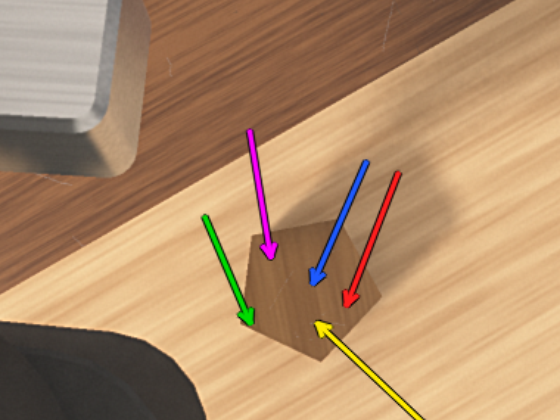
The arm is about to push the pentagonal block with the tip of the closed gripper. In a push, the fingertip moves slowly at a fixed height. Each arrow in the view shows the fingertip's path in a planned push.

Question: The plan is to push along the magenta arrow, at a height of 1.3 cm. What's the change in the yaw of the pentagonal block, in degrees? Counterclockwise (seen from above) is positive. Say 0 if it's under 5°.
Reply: 10

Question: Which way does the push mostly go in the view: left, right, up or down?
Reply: down

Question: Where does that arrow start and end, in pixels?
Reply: From [249, 131] to [270, 257]
